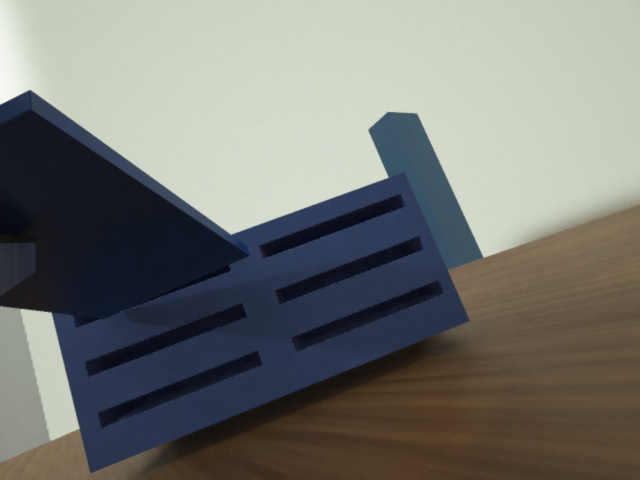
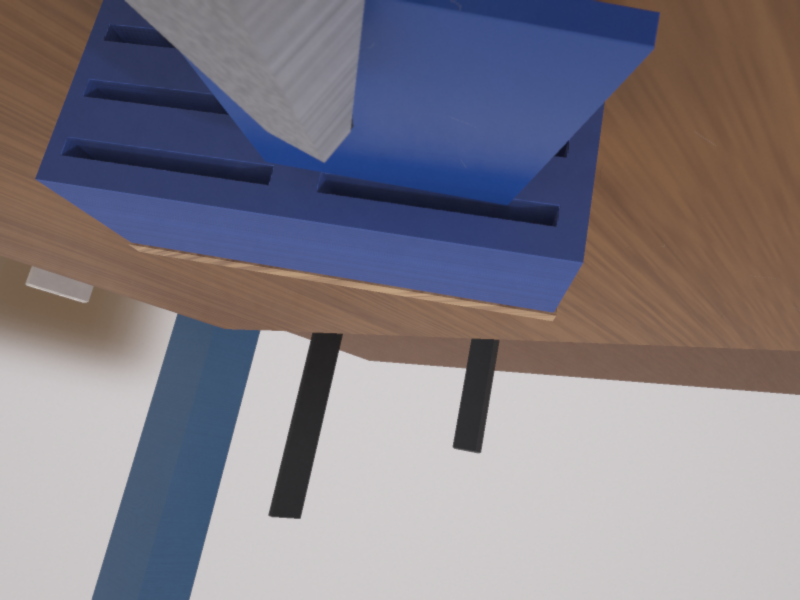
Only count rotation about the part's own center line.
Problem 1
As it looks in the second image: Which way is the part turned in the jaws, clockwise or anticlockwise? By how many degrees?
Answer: Anticlockwise, 24.5°
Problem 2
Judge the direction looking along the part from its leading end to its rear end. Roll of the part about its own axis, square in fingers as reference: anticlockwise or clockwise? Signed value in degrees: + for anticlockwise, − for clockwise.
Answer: -24.5
